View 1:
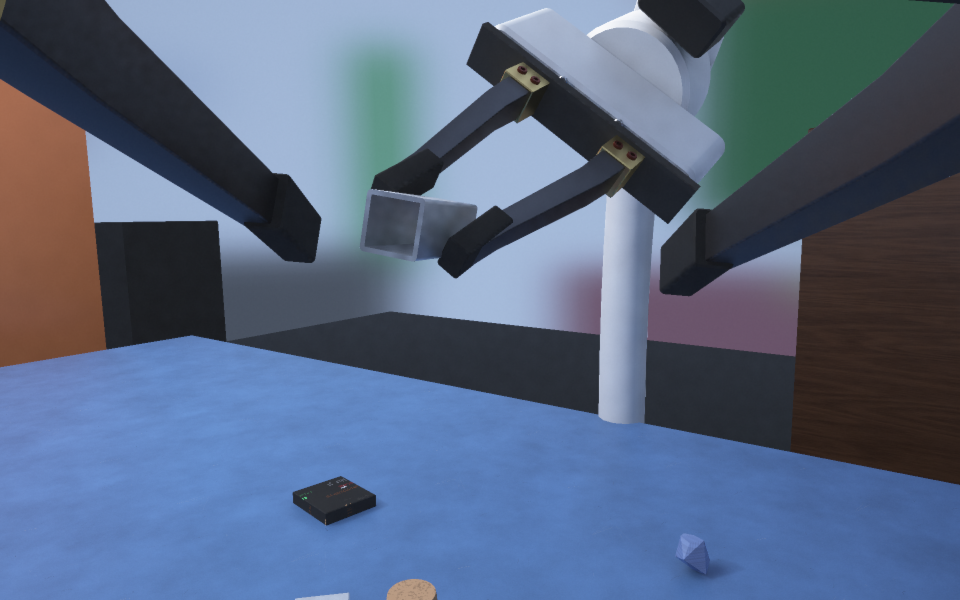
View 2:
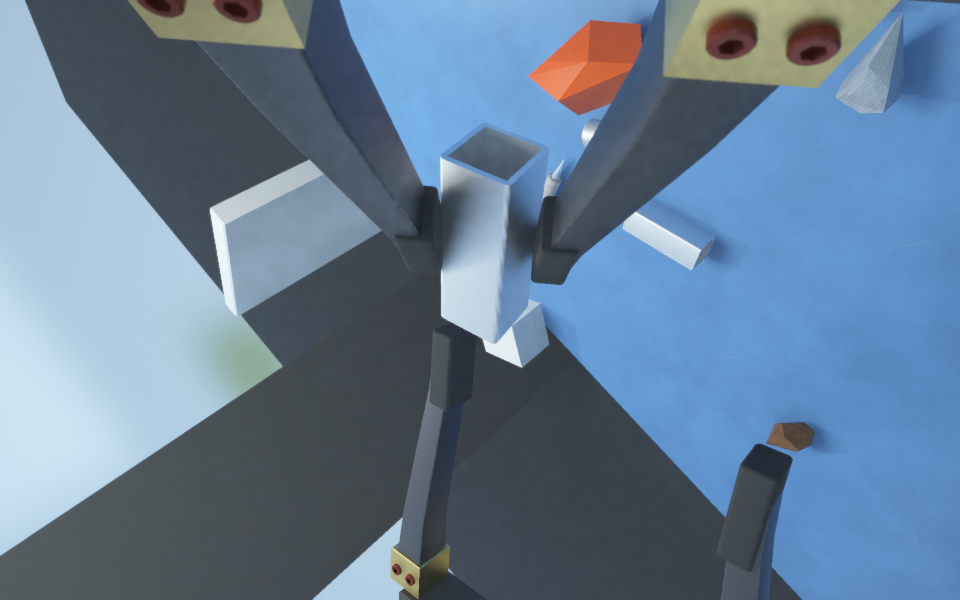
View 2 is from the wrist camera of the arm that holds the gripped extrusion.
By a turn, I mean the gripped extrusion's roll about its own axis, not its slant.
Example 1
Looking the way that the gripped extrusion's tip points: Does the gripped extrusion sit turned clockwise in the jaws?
Yes
